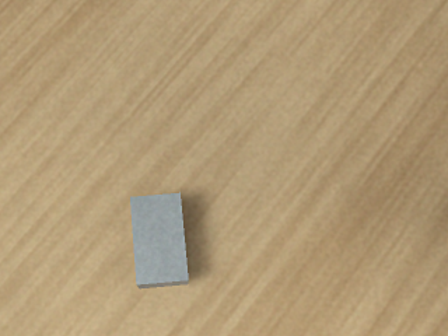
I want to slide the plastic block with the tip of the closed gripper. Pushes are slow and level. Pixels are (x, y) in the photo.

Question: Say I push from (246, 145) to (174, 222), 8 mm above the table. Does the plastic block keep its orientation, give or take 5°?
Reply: No.
